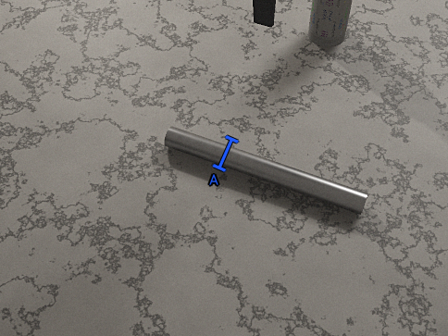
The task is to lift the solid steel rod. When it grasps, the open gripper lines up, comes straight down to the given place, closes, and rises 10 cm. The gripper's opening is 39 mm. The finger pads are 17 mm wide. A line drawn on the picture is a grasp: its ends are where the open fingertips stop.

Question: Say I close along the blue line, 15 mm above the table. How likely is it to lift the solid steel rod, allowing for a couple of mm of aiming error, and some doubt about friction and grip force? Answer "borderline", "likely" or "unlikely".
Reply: unlikely
